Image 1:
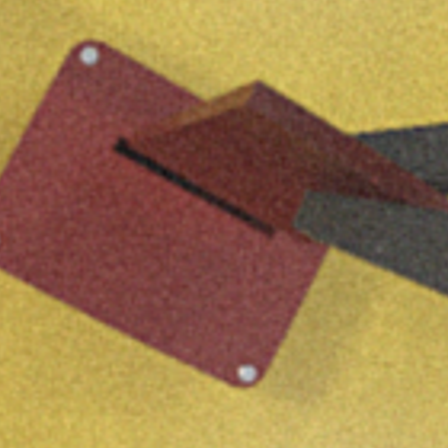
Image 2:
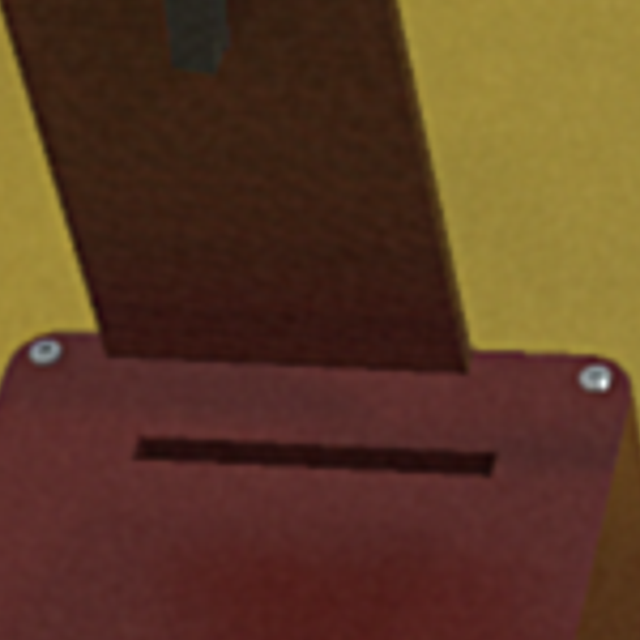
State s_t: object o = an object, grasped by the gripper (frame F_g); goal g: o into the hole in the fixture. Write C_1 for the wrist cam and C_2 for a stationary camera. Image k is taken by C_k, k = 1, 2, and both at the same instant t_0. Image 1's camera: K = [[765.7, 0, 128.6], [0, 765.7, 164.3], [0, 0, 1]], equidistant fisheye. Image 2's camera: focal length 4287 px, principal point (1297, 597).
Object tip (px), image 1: (219, 188)
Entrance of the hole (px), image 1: (198, 188)
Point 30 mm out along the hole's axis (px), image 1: (231, 188)
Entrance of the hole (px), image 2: (314, 455)
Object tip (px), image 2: (289, 357)
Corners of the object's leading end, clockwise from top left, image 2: (113, 339), (473, 355), (468, 375), (106, 358)
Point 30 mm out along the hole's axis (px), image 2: (275, 306)
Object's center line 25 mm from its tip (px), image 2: (256, 226)
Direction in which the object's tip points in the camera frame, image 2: [0.00, 0.66, 0.75]
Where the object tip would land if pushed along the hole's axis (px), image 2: (315, 454)
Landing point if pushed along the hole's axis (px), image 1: (198, 187)

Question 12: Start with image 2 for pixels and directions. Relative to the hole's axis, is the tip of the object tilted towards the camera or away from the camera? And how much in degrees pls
0.4° towards

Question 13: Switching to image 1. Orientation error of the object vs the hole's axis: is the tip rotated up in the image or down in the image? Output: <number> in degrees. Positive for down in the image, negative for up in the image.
0.4

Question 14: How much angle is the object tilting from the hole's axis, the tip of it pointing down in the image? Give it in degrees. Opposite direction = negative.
0.4
